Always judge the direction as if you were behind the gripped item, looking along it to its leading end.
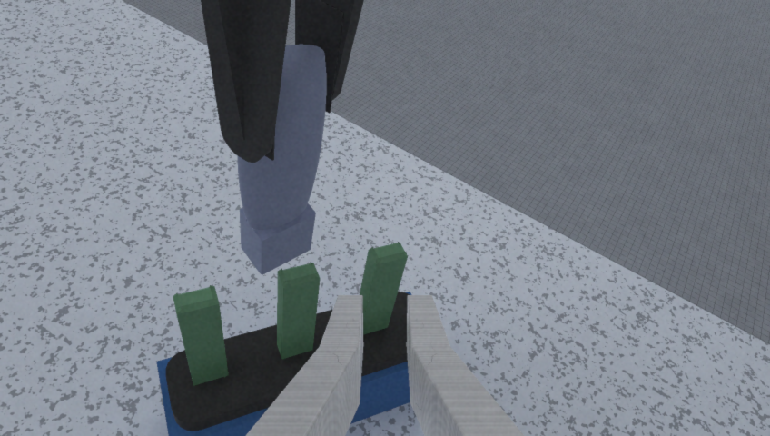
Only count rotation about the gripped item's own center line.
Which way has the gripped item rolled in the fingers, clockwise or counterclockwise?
clockwise
